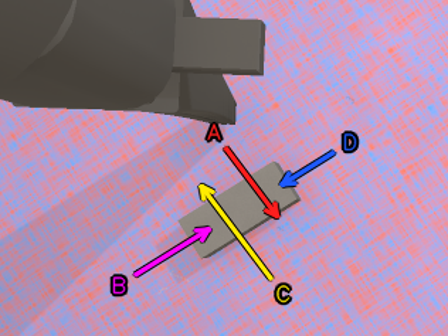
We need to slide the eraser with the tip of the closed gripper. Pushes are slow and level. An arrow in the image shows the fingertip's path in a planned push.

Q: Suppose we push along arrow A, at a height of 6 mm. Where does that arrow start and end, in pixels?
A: From [226, 148] to [277, 216]

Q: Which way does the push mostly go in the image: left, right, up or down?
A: down

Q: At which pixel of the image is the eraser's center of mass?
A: [240, 210]

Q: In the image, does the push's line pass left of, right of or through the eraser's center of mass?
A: Right of it

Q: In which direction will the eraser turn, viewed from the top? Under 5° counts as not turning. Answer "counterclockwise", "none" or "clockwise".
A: clockwise
